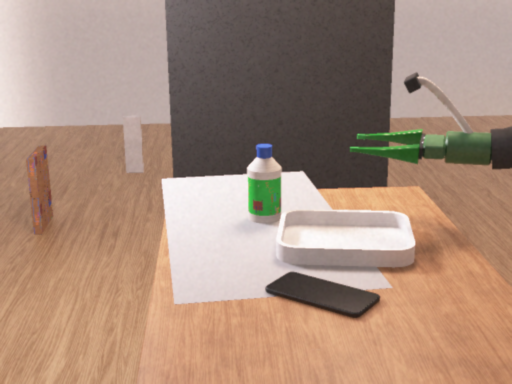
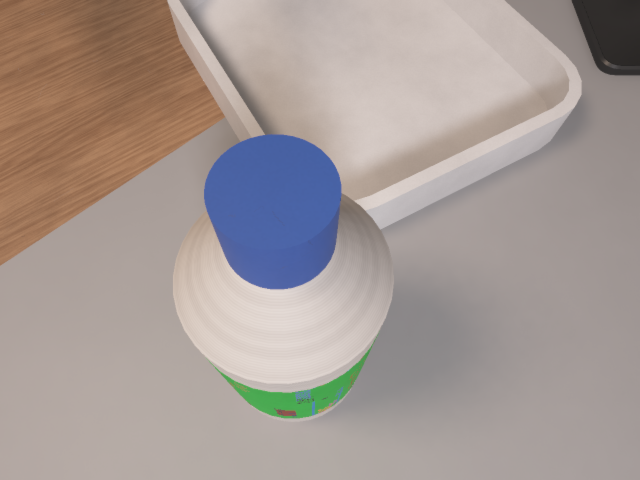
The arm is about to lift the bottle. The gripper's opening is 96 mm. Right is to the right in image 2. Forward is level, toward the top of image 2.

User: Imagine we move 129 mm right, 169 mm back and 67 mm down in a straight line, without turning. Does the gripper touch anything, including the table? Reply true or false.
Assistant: false
